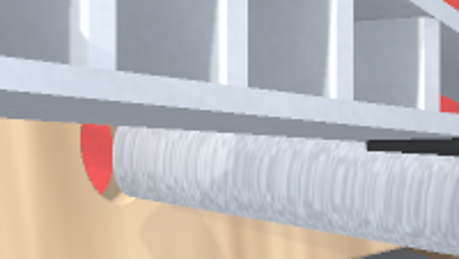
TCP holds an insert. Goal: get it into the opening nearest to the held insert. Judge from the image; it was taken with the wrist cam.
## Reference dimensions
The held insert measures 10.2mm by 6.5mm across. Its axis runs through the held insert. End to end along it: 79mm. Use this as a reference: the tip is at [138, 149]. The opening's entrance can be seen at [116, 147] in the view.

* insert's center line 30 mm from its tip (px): [364, 186]
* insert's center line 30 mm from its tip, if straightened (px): [361, 143]

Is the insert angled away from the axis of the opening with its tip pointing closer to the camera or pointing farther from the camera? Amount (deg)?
closer, 1°

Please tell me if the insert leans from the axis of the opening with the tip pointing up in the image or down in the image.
up

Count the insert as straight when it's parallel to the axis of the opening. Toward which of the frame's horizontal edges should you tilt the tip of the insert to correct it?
Toward the bottom edge

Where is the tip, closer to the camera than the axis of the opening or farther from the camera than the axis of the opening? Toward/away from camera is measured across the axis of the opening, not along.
farther

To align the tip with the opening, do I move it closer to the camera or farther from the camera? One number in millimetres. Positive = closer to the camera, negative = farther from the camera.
1.0

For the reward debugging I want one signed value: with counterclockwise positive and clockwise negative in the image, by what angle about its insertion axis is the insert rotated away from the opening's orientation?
-8°

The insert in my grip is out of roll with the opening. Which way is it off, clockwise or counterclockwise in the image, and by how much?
Clockwise, by 8°.
